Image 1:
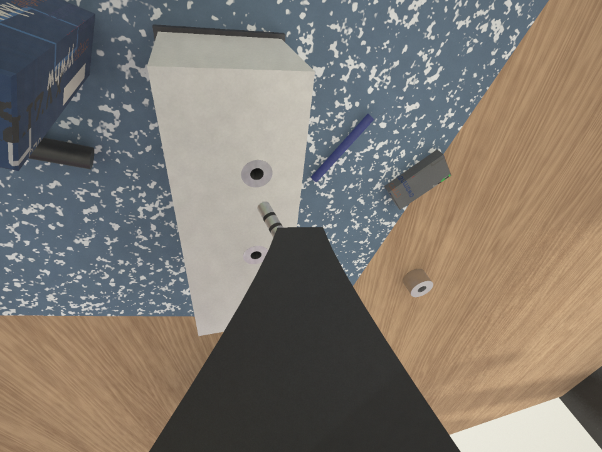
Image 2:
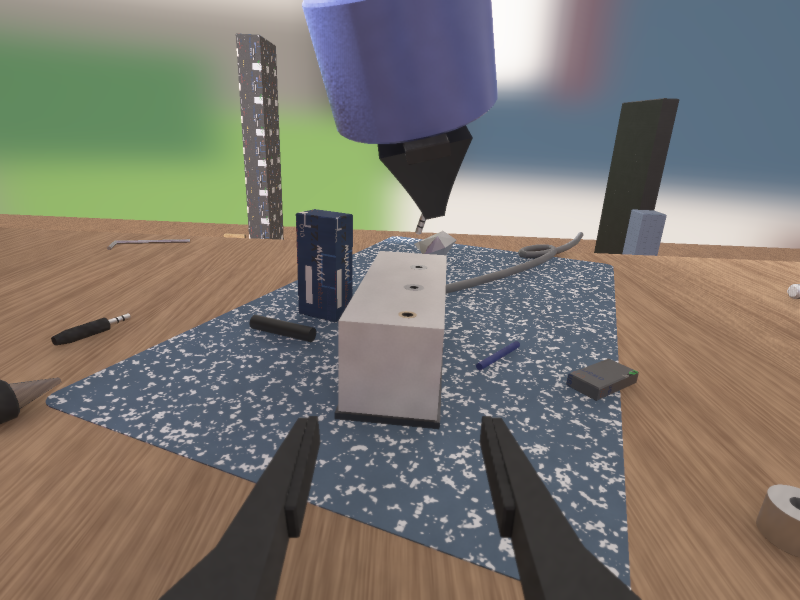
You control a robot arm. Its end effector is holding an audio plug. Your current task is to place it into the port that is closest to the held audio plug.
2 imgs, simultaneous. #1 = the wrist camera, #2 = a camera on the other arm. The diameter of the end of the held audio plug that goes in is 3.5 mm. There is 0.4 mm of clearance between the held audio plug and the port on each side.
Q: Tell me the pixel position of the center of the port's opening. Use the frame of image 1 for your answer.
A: x=257, y=174
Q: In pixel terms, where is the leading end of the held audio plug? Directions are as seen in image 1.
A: x=262, y=204
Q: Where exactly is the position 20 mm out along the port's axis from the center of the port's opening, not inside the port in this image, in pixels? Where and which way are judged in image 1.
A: x=269, y=212
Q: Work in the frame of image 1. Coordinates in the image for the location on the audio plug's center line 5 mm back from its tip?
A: x=270, y=218
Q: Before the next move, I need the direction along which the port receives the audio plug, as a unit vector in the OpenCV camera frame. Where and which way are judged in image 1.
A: [-0.26, -0.63, 0.73]
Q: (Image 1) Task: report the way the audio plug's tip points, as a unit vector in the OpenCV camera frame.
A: [-0.47, -0.76, 0.44]
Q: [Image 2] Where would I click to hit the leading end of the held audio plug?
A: x=417, y=233
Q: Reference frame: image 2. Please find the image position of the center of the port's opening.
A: x=418, y=267
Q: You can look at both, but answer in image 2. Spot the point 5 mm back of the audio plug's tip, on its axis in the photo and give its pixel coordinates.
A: x=420, y=225
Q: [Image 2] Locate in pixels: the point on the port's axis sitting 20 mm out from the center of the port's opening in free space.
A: x=420, y=231
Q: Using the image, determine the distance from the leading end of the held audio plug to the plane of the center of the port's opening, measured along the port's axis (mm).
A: 18.4 mm
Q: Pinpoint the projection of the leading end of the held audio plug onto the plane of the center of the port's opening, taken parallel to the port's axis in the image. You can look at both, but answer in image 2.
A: x=416, y=266
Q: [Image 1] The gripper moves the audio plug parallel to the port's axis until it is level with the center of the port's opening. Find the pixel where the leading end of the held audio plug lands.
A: x=251, y=169
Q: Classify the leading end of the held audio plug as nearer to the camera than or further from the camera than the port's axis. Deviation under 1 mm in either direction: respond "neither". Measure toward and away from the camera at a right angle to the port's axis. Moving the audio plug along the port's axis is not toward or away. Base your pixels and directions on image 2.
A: further
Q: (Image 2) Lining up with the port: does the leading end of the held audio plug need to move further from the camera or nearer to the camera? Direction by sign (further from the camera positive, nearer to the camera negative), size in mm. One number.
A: -1.8
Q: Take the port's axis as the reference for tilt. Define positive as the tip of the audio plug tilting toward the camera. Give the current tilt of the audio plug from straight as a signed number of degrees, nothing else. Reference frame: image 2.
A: -16
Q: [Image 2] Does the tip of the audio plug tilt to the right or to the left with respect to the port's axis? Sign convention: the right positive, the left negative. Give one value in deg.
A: -15
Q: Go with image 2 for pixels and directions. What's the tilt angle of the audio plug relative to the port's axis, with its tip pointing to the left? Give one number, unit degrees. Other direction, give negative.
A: 15
